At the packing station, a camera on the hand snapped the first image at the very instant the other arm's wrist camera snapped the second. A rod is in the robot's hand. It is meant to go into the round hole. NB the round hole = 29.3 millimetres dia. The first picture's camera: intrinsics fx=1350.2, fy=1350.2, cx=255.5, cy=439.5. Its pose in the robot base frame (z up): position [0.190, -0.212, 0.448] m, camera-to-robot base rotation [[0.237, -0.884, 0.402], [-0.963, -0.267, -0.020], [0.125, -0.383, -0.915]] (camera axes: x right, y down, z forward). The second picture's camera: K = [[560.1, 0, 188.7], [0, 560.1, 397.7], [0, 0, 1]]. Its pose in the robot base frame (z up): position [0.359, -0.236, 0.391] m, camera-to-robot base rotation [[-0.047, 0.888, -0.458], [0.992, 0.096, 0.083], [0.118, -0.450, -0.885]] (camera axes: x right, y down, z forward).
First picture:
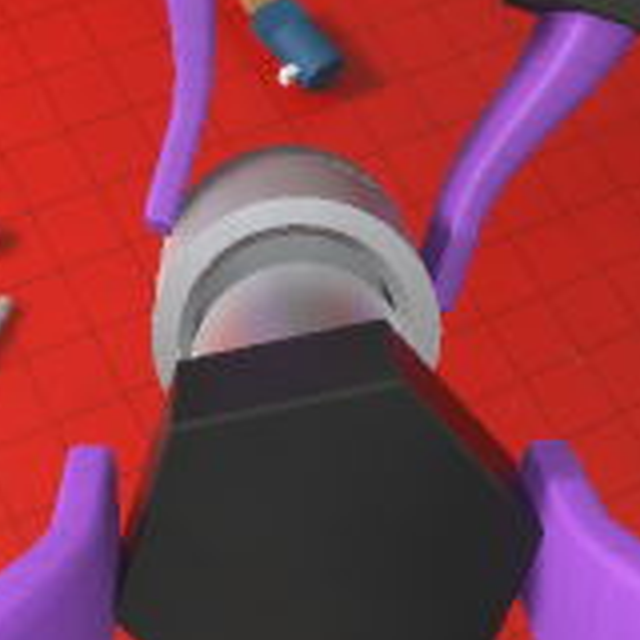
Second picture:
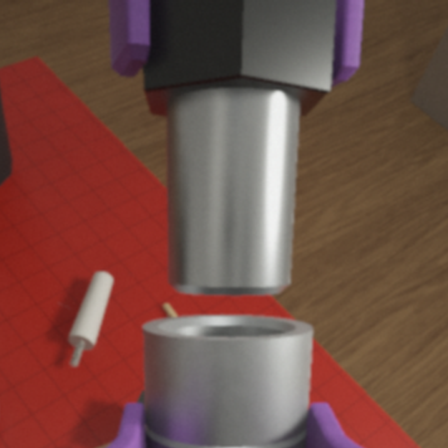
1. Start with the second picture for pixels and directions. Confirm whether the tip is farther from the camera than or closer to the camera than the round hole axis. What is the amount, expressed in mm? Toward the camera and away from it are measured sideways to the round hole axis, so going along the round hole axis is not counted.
0 mm

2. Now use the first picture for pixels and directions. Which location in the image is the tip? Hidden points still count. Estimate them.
[298, 361]

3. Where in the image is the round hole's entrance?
[296, 339]

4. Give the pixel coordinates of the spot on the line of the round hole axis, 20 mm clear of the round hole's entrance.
[304, 394]

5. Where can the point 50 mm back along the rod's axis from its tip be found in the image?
[320, 540]

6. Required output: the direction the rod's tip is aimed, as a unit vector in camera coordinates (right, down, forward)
[-0.02, -0.42, 0.91]

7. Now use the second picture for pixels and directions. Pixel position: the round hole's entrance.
[226, 325]

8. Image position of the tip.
[228, 290]

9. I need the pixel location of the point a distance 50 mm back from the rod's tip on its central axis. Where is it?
[233, 54]

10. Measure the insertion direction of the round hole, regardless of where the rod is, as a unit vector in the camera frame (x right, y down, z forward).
[0.00, 0.96, 0.27]

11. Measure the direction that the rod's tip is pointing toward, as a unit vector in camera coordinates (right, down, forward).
[-0.01, 0.96, 0.27]

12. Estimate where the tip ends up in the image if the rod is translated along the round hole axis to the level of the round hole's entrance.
[227, 325]

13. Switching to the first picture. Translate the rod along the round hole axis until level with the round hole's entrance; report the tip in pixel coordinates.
[295, 339]

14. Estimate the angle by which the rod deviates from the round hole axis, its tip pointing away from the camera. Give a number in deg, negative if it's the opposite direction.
0
